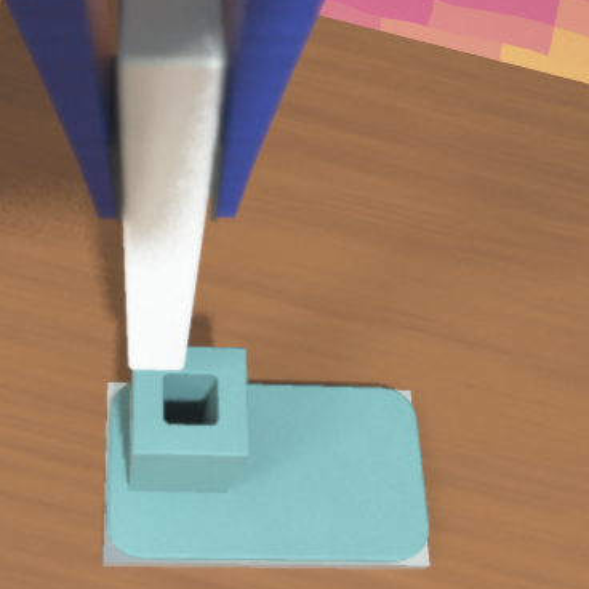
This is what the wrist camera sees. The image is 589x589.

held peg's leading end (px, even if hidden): (156, 345)
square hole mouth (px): (190, 398)
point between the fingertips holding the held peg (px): (166, 178)
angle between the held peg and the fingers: 2 degrees

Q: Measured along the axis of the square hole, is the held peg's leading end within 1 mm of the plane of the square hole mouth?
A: no
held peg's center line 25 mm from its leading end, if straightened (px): (164, 284)
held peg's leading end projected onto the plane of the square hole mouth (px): (153, 364)

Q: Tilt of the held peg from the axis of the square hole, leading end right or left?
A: right

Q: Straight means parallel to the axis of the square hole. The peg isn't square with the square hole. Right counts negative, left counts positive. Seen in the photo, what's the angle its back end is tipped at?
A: 2°

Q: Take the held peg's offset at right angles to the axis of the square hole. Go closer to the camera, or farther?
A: Closer.
